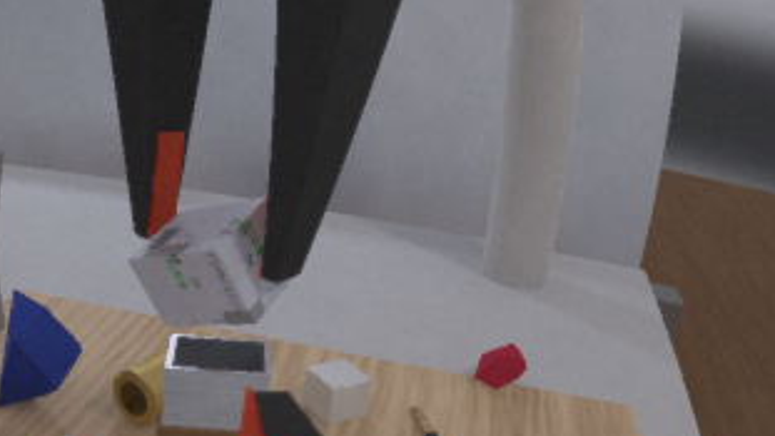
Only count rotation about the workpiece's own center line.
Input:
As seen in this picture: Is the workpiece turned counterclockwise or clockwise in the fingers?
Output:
Counterclockwise
